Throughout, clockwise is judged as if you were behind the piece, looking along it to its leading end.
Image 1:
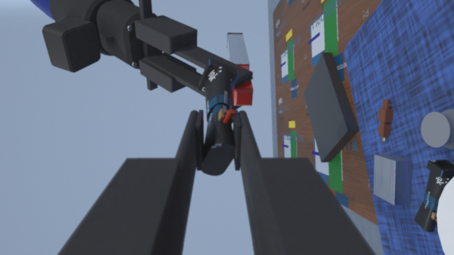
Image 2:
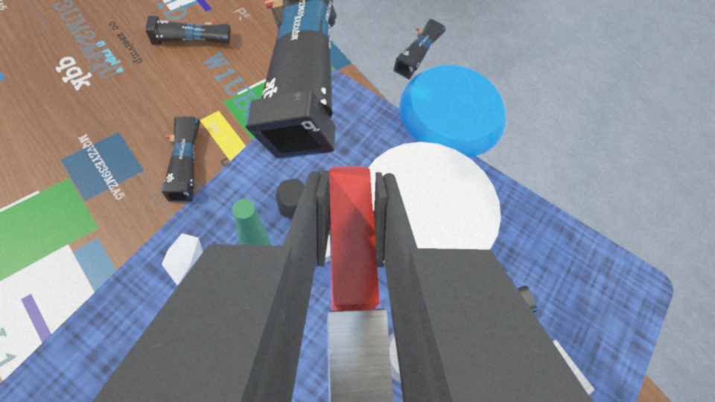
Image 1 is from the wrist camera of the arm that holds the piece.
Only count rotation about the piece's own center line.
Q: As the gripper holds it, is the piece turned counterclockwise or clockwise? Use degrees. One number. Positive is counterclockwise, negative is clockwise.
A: -23.5
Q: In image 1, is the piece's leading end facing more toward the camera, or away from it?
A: Away
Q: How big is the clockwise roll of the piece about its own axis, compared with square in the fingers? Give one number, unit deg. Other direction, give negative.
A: 23.5
